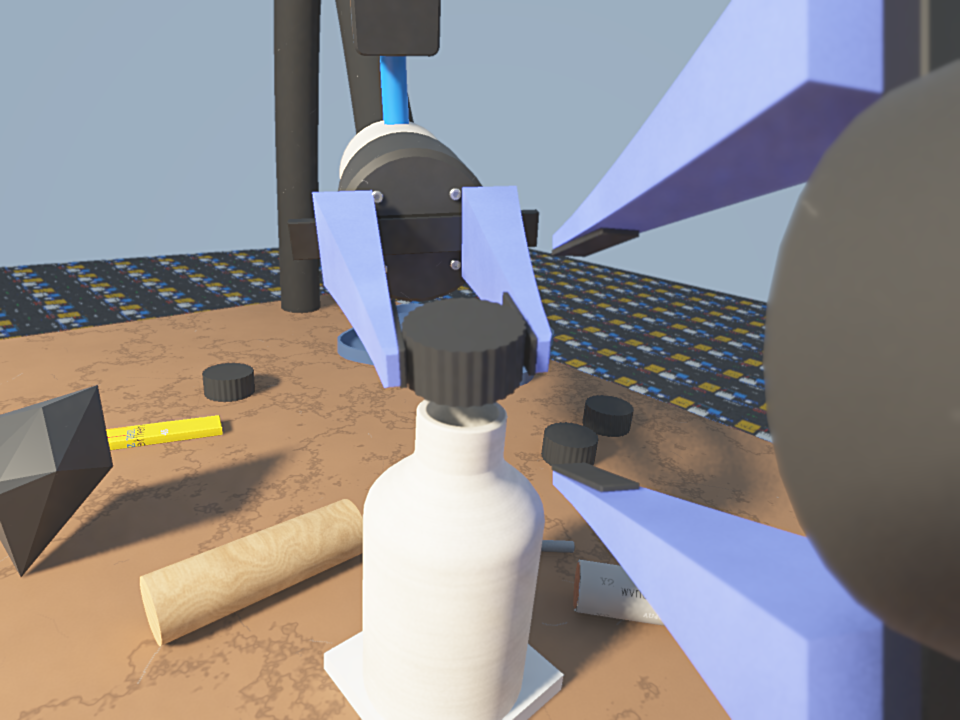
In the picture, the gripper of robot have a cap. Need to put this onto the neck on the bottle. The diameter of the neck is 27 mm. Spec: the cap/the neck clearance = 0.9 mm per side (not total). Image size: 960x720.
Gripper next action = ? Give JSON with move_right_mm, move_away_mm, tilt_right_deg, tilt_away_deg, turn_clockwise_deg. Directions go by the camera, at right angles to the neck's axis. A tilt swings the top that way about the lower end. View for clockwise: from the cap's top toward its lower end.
{"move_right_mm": 0.4, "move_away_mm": 0.1, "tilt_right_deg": 3, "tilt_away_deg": 9, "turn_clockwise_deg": 0}
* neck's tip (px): (462, 410)
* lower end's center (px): (463, 374)
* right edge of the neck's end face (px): (505, 413)
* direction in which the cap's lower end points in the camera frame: [-0.02, 0.87, 0.50]
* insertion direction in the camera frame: [-0.08, 0.93, 0.35]
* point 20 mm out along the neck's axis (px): (467, 347)
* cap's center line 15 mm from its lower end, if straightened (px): (467, 325)
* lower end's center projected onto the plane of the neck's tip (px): (461, 410)
